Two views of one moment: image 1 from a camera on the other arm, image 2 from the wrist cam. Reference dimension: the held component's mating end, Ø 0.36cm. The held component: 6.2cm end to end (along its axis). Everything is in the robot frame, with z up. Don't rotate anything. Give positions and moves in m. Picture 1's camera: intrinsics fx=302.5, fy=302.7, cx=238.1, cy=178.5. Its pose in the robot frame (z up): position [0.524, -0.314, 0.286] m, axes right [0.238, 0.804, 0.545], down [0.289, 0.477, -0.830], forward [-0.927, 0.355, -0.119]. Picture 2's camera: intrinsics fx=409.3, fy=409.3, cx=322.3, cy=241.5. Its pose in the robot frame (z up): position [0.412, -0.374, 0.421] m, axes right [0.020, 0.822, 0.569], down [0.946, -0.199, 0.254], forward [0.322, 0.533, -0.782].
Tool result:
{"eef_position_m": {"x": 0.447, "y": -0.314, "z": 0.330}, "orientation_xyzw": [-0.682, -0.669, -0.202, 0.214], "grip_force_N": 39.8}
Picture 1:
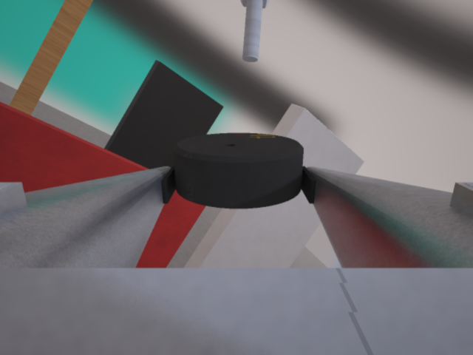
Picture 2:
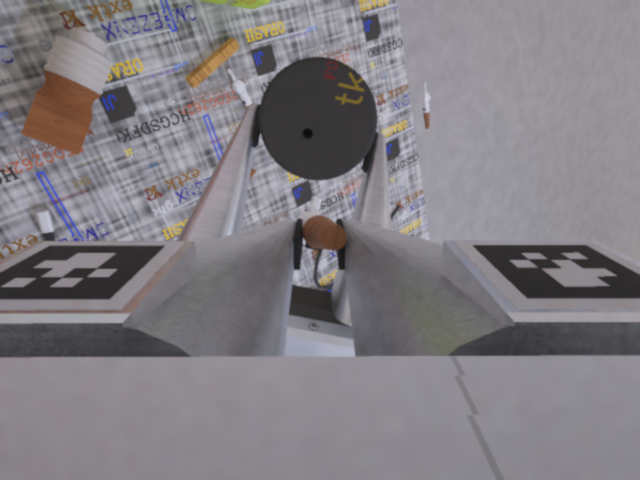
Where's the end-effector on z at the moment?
0.330
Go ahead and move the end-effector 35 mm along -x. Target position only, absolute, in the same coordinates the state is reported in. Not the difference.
{"x": 0.412, "y": -0.314, "z": 0.330}
